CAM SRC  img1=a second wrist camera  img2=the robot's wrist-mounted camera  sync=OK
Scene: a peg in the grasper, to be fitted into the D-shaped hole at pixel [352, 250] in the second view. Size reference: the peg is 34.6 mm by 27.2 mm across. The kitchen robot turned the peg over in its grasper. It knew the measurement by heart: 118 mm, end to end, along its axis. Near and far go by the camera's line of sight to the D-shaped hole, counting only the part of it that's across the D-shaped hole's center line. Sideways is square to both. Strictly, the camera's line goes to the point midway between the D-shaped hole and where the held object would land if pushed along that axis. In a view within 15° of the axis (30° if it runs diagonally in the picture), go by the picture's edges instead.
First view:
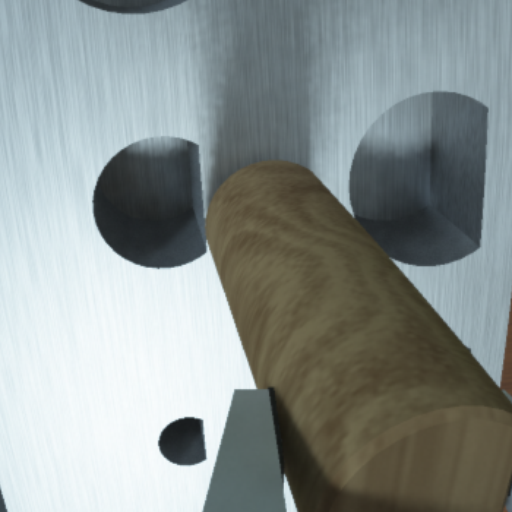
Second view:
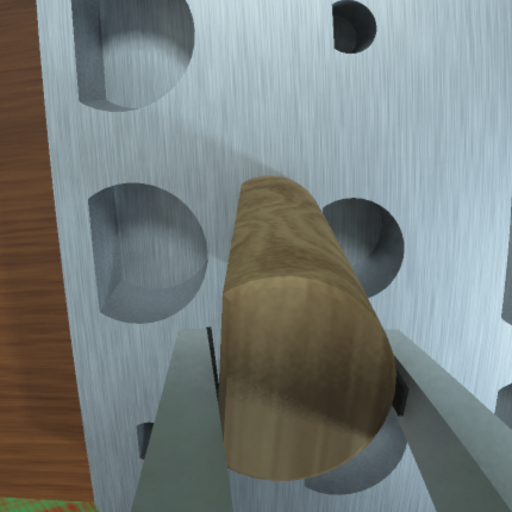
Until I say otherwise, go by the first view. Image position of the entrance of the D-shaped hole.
(162, 204)
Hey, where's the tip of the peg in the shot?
(271, 223)
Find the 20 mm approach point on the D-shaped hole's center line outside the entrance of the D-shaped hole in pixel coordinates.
(167, 229)
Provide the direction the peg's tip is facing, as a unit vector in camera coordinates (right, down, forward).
[-0.13, -0.52, 0.84]
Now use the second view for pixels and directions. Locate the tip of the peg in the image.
(270, 227)
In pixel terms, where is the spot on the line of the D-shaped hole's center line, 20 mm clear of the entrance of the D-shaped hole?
(362, 266)
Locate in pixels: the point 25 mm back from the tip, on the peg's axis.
(272, 245)
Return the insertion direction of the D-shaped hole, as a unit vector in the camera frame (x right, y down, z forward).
[0.13, -0.37, 0.92]
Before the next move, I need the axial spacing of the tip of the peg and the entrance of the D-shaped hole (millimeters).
0.3 mm
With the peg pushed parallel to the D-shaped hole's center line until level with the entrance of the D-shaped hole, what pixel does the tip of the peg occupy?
(270, 227)
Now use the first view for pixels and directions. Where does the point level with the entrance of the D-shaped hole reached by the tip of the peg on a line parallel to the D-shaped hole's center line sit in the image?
(271, 223)
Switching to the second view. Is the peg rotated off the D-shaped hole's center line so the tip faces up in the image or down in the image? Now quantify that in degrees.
0 degrees
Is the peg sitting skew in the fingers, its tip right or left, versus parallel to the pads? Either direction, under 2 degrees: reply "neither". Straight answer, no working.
Right
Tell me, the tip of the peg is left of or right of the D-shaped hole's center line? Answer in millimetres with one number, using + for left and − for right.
27.8
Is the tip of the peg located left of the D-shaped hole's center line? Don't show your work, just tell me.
Yes
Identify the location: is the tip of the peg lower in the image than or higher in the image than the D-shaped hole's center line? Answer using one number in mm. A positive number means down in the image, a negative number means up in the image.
-6.3
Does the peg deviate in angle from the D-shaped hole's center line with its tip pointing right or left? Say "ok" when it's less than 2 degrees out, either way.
ok
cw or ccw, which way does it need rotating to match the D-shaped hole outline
ccw
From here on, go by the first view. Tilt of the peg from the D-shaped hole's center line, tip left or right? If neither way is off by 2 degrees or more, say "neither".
neither
